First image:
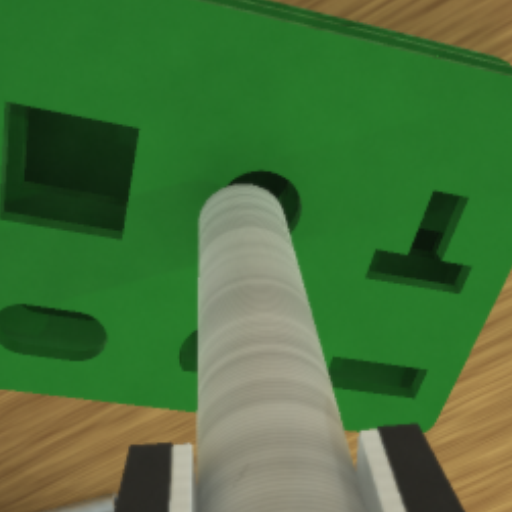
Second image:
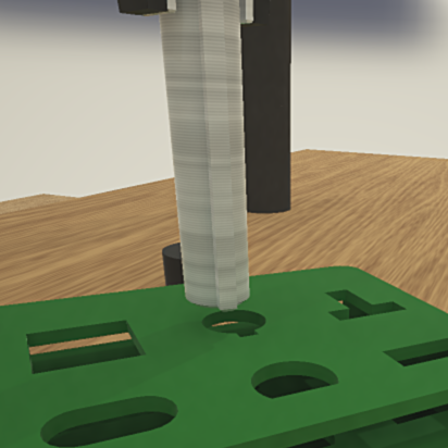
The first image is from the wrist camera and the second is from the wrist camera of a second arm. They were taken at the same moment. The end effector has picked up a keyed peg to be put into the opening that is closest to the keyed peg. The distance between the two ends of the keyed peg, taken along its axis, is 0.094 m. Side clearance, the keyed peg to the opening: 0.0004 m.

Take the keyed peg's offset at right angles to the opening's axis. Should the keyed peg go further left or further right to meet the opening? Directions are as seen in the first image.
right

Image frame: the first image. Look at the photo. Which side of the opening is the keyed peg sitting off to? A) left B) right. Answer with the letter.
A

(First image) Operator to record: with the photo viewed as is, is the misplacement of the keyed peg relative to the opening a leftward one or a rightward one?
Leftward

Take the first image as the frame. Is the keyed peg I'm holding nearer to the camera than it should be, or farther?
It's nearer than it should be.

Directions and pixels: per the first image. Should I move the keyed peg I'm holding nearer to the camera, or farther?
I should move it farther.

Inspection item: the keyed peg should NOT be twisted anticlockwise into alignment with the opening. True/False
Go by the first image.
False

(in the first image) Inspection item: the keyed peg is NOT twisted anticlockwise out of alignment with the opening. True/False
True

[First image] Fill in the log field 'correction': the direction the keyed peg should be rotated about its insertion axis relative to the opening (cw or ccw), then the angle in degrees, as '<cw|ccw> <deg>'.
ccw 4
